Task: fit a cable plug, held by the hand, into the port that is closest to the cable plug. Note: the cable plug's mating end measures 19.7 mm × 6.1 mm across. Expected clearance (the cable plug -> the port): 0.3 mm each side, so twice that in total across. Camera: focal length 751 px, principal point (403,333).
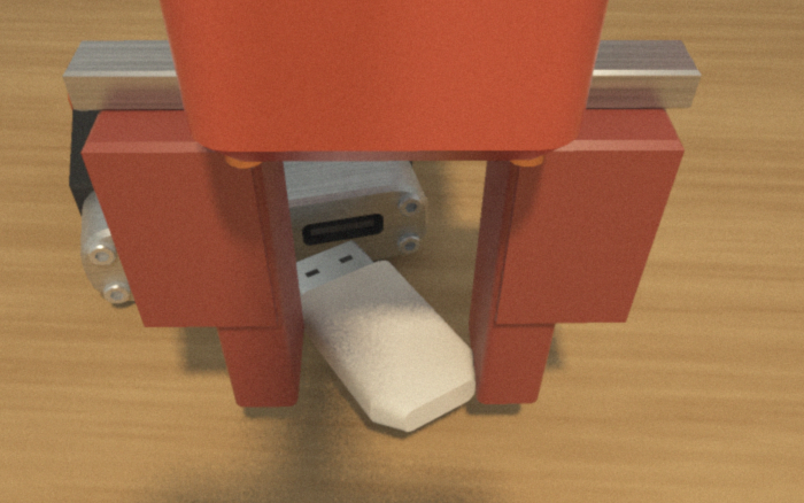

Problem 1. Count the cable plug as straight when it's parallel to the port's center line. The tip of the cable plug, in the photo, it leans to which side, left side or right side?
left
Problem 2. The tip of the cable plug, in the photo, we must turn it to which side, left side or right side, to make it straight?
right
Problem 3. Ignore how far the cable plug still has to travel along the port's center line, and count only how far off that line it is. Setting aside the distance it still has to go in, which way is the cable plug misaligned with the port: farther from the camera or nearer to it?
Nearer
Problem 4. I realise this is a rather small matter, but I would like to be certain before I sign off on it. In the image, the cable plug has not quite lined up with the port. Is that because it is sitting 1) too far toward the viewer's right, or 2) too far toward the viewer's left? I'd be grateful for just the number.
2
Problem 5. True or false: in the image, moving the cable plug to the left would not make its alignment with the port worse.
False
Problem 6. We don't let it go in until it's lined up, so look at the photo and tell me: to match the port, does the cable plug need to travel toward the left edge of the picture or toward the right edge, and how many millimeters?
Toward the right edge, 7.9 mm
